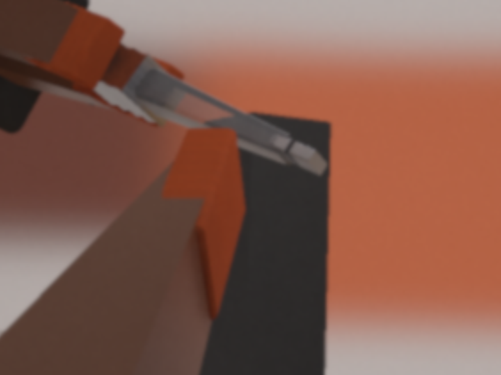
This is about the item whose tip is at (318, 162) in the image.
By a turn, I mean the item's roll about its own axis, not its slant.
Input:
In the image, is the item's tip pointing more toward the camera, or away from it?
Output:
Toward

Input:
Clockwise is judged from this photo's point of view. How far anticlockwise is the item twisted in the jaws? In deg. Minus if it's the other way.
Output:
-8

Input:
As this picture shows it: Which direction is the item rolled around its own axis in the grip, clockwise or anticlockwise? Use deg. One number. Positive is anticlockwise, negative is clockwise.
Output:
-8
